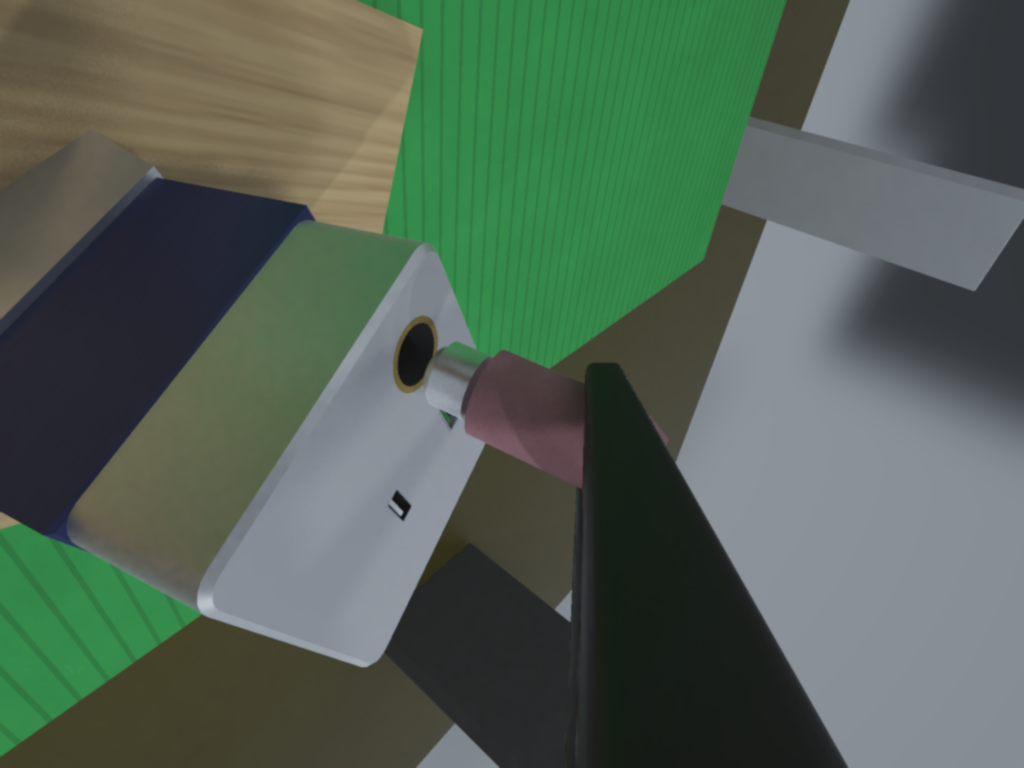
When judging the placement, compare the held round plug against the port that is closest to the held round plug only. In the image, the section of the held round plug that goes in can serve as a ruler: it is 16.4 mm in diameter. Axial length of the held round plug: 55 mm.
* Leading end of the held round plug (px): (436, 369)
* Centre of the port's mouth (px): (416, 354)
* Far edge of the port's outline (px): (431, 359)
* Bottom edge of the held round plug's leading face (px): (426, 391)
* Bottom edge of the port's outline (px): (407, 386)
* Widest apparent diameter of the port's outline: 65 px
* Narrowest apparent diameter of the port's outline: 33 px
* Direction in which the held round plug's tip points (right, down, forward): [-0.89, -0.39, 0.25]
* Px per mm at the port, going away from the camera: 2.0
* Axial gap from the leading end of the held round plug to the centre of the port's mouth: 9.8 mm
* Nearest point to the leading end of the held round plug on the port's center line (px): (449, 364)
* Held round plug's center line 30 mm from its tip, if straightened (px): (552, 402)
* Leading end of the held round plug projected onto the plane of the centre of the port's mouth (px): (402, 359)

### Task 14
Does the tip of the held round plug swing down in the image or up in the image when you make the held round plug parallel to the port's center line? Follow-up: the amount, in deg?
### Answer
Down, 8°

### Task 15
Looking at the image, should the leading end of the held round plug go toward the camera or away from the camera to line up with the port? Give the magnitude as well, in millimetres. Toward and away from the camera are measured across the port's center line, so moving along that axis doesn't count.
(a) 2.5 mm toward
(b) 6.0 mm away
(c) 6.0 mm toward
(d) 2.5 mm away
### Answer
b

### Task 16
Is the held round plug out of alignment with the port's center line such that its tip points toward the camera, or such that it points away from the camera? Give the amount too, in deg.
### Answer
Toward, 6°

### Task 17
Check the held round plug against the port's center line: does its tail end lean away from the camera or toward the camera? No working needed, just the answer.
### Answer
Away
